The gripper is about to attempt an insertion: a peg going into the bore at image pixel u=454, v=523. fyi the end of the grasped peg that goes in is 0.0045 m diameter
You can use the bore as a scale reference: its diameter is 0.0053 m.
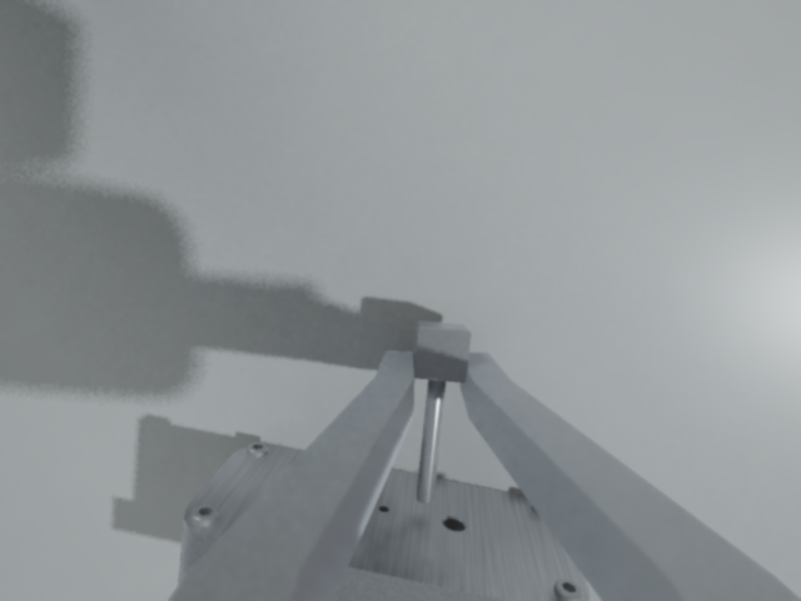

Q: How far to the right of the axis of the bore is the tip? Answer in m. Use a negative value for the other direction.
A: -0.0083

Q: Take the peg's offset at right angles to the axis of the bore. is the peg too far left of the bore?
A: yes

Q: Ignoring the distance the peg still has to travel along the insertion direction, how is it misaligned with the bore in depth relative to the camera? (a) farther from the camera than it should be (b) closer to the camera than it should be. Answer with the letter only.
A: a

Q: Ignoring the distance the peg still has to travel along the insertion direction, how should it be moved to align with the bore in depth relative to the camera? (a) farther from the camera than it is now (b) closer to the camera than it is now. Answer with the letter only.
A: b

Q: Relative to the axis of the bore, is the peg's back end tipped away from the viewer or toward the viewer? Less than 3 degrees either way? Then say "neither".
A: Away

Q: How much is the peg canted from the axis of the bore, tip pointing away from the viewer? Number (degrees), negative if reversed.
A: -6

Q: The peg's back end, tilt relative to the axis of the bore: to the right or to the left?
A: Left
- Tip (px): (424, 500)
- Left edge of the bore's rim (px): (443, 520)
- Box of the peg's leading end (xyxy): [417, 496, 432, 503]
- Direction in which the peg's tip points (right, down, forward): [-0.10, 0.99, 0.09]
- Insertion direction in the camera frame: [-0.17, 0.96, 0.20]
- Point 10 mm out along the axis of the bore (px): (462, 487)
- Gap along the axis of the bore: 0.0034 m
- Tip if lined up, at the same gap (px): (456, 511)
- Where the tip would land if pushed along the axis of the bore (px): (422, 512)
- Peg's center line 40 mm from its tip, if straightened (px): (455, 347)
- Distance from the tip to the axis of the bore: 0.0083 m
